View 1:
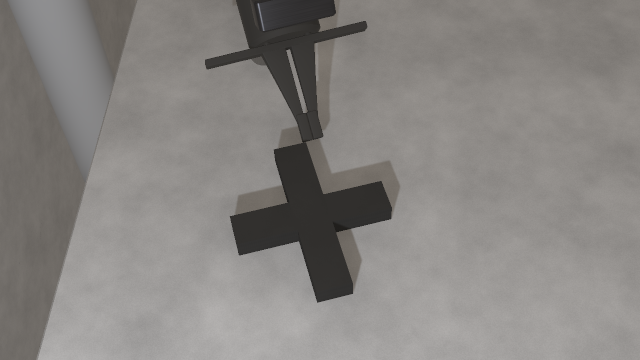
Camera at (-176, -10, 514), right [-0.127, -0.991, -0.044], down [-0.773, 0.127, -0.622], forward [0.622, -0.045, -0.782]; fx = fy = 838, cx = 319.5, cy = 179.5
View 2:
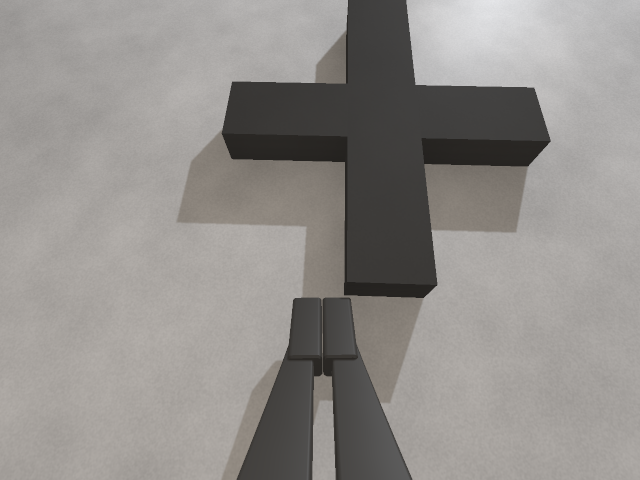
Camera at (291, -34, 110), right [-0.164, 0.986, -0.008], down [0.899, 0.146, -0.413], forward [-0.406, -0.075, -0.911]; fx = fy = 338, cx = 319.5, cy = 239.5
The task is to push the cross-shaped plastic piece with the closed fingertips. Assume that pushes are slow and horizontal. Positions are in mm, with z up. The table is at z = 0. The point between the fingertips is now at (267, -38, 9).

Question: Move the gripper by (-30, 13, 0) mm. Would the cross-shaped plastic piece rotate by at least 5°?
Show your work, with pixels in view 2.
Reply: The push goes from (322, 306) to (374, 223).
In view 2, it goes mostly up.
The center of mass is at (379, 124).
The push's line passes right of the center of mass.
Pushing up, right of the center of mass, turns it counterclockwise.
Answer: Yes
